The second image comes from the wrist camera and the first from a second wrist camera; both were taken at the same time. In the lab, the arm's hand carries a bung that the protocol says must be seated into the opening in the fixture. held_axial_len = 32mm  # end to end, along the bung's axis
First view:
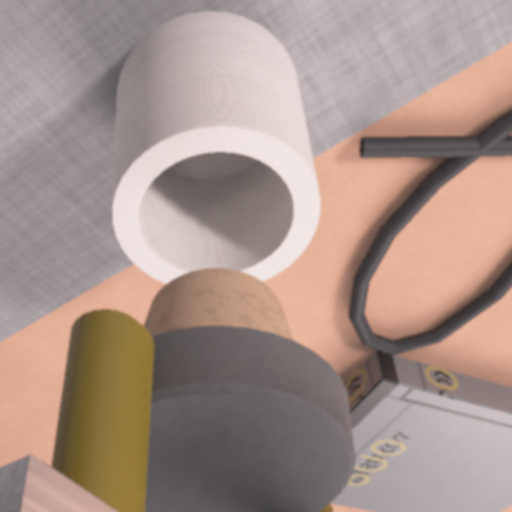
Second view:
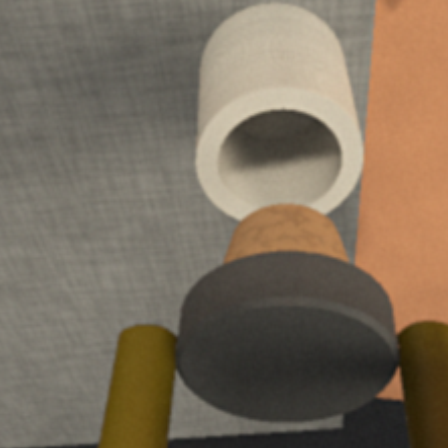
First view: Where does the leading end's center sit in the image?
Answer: (215, 318)
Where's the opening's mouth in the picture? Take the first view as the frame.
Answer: (216, 218)
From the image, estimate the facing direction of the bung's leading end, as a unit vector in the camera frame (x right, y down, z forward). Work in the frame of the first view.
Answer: [0.01, -0.81, 0.59]
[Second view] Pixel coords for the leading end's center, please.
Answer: (285, 244)
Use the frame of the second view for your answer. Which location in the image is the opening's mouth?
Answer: (279, 164)
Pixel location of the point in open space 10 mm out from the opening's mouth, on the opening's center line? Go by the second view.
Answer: (282, 192)
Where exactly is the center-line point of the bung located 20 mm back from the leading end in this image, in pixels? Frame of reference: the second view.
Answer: (286, 319)
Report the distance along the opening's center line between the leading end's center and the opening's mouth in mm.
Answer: 24.8 mm
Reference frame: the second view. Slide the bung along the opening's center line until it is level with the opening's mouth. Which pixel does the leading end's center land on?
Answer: (279, 170)
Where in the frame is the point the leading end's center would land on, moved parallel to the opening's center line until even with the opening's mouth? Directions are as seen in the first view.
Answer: (208, 222)
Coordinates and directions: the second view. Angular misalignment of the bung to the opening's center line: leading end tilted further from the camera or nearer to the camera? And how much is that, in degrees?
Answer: 1° nearer
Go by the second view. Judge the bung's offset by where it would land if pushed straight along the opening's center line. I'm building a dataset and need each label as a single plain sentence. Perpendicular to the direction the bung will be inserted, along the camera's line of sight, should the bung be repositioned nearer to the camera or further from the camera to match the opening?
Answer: It should be repositioned nearer to the camera.
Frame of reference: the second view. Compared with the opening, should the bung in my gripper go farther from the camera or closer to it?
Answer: It should go closer to the camera.
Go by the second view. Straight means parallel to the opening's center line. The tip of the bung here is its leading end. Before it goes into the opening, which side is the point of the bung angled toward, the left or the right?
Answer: It's angled toward the right.
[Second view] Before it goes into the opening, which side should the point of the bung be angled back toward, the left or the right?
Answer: It should be angled back toward the left.
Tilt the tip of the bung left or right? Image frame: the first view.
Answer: Left
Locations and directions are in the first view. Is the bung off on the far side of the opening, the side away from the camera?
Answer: Yes
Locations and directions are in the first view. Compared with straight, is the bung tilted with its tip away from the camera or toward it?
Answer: It's tilted with its tip away from the camera.
